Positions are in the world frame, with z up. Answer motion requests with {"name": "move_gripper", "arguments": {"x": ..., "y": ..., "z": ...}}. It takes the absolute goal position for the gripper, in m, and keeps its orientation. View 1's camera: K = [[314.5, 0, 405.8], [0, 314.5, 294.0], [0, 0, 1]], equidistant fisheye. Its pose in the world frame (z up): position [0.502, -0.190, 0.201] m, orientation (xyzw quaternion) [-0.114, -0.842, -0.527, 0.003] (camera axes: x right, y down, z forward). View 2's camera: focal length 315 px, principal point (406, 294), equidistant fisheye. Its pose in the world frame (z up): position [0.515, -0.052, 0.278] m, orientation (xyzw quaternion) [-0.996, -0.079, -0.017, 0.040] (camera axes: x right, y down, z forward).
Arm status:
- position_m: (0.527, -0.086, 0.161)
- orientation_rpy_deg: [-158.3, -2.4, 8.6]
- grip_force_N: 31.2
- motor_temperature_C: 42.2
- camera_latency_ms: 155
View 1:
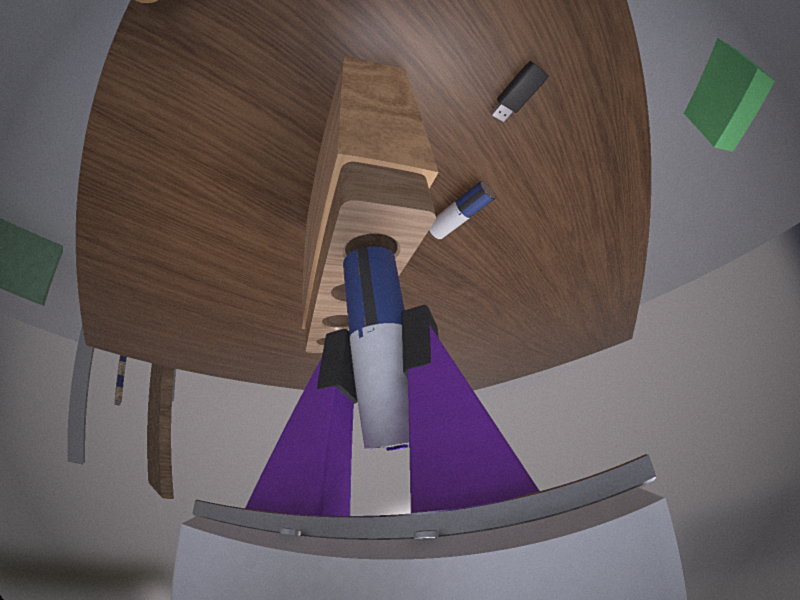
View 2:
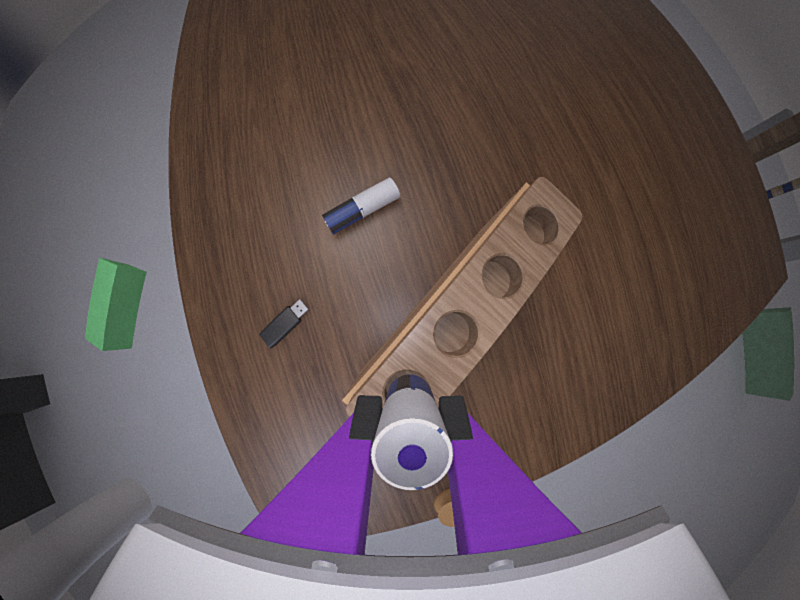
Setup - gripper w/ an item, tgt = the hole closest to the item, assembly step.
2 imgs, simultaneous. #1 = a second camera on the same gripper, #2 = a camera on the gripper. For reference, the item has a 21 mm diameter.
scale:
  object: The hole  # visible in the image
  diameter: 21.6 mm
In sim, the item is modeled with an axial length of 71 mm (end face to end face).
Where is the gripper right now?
(0.527, -0.086, 0.161)

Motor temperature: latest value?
42.2 C

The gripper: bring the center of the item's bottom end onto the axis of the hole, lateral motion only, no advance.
{"name": "move_gripper", "arguments": {"x": 0.526, "y": -0.086, "z": 0.161}}
